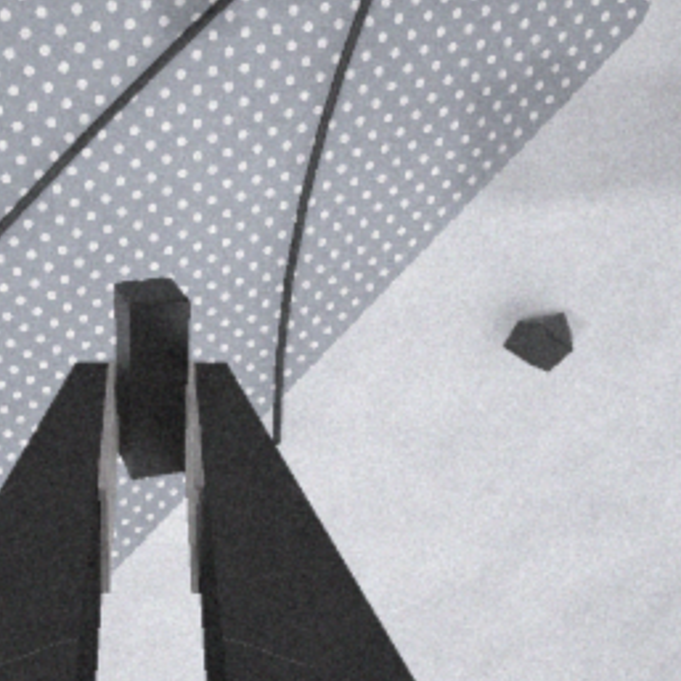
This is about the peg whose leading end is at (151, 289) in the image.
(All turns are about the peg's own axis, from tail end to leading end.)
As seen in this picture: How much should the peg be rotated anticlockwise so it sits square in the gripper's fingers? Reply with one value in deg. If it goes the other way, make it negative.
-16
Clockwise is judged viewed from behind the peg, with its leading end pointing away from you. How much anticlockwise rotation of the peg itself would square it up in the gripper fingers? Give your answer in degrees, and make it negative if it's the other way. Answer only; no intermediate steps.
16
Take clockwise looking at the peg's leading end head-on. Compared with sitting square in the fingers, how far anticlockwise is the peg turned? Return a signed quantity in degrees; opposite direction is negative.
16
